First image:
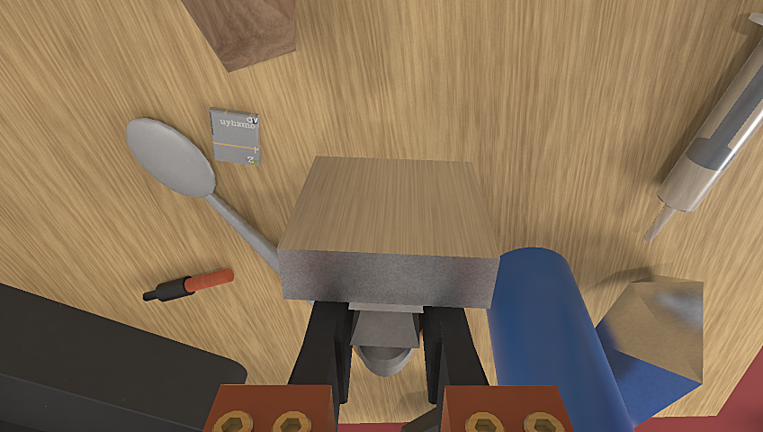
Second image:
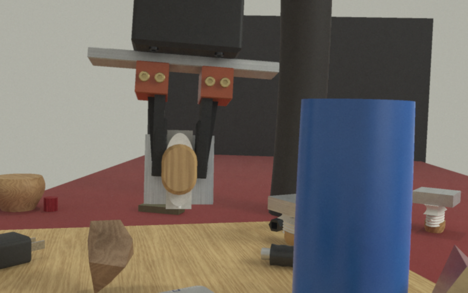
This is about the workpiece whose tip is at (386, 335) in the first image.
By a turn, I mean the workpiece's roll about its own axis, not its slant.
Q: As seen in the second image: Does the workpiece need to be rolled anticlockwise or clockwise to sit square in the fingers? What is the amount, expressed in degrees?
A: Clockwise, 2.1°

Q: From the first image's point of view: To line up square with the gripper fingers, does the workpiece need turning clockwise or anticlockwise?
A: Anticlockwise

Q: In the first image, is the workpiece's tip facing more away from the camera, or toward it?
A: Away
